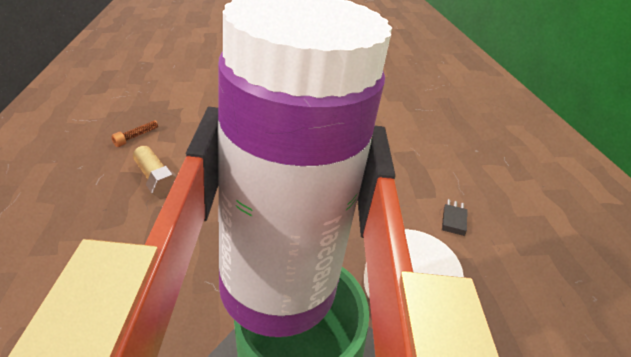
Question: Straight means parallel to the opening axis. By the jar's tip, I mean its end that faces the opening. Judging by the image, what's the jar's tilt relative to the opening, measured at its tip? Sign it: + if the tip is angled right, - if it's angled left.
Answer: -5°

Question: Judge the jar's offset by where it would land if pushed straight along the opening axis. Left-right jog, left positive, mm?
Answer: -10.0 mm

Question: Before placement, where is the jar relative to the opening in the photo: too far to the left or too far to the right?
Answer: It's too far to the left.
